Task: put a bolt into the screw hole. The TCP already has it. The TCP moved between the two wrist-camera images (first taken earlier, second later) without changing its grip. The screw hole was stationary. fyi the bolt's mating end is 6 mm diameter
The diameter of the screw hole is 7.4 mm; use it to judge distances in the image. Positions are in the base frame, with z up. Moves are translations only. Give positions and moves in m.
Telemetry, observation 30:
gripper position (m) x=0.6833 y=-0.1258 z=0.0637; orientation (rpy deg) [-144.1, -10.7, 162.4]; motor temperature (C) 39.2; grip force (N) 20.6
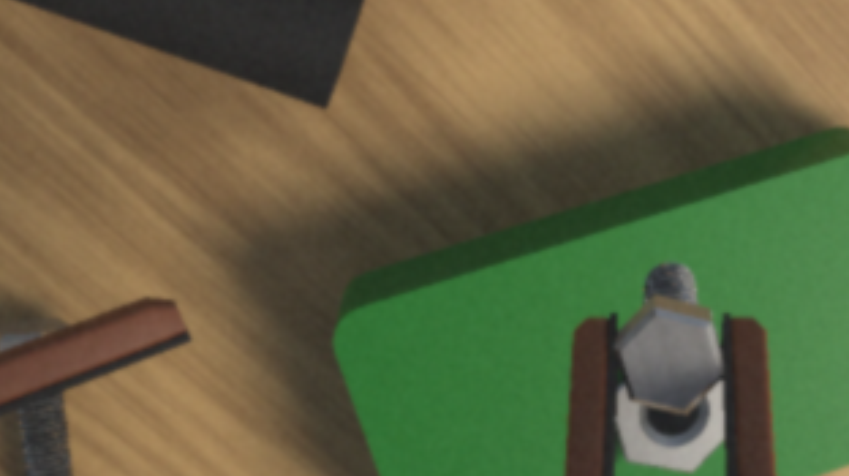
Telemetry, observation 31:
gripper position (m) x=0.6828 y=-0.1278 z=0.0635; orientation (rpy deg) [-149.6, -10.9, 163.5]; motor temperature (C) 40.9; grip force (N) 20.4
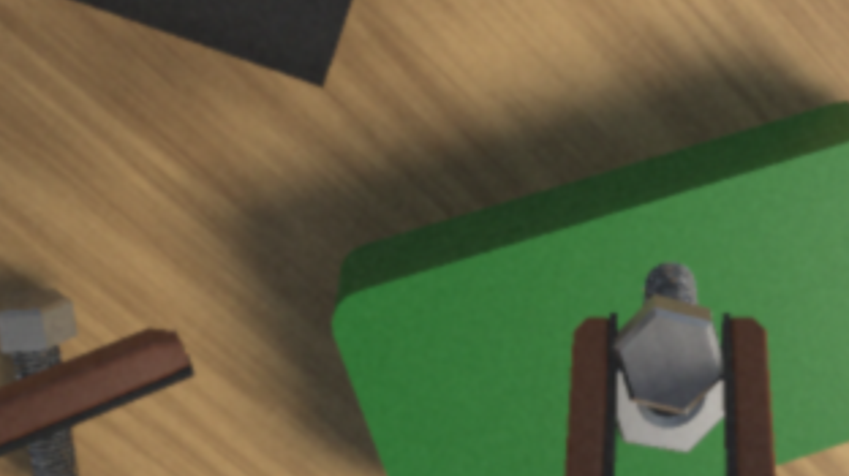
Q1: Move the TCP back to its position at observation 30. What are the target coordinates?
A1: x=0.6833 y=-0.1258 z=0.0637
